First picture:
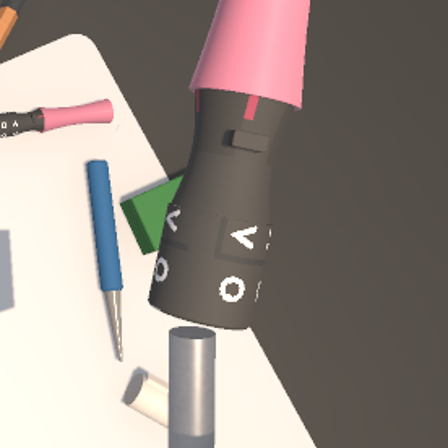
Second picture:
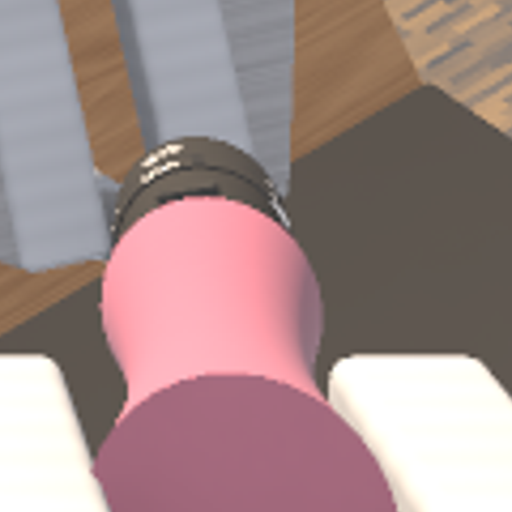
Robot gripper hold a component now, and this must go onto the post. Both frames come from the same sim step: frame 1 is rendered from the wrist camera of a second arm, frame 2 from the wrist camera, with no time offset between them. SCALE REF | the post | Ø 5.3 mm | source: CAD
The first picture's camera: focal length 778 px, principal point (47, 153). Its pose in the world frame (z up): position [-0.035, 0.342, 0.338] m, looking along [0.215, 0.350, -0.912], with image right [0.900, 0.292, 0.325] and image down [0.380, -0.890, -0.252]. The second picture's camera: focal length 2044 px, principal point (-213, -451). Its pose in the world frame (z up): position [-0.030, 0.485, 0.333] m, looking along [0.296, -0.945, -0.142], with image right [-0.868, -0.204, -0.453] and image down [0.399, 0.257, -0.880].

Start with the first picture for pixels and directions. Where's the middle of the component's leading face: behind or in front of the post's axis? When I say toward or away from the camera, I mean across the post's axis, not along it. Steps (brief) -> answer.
The first picture: leading end at (198, 314), post at (192, 332)
The second picture: leading end at (199, 221), post at (198, 284)
Let g be the gap along the axis, d the offset away from the first picture's camera, and s the offset to the right in the first picture
s ≈ 0.6 mm
In the first picture it looks 1.9 mm out along the axis: 0.96 g + 0.27 d = 1.9
In the second picture it looks -3.4 mm across the axis (down is positive): 0.85 d + 0.53 s = -3.4
Solving: g = 3.2 mm, d = -4.4 mm
=> in front

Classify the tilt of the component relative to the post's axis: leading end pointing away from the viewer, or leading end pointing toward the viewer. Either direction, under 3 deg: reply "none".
toward

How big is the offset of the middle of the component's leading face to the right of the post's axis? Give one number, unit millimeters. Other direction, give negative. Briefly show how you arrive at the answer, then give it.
Leading end at (198, 314), post at (192, 332)
Gap along the axis ≈ 3.2 mm
Pushed straight on, it lands at (197, 344)
Its miss has a component of 5.8 px to the right
Scale that way ≈ 9.06 px/mm
Offset = 5.8 / 9.06 = 0.6 mm
=> +0.6

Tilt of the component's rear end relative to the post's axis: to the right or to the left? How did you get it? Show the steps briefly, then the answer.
Leading end at (198, 314)
30 mm back along its center line: (255, 46)
If it were straight, that would be at (200, 38)
The difference has a component of 55.8 px to the right
At about 9.49 px/mm, that's 55.8 / 9.49 = 5.9 mm
Its rear end leans asin(5.9 / 30) = 11° that way, so its leading end points to the left
=> right

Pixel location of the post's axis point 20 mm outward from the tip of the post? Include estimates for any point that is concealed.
(193, 159)

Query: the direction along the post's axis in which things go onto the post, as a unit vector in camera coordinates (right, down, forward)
[0.00, 1.00, 0.05]

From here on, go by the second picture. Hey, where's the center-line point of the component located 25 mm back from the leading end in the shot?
(211, 313)

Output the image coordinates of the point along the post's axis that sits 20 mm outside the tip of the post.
(275, 336)

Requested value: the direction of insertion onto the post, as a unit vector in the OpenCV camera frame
[-0.03, 0.20, 0.98]

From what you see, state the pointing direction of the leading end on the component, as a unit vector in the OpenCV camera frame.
[0.17, 0.12, 0.98]

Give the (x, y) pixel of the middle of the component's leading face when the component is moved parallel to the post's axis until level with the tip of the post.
(189, 216)

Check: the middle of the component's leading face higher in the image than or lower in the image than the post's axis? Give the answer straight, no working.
higher

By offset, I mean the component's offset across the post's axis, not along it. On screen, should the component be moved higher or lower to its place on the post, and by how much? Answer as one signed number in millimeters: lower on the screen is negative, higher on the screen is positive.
-4.5 mm
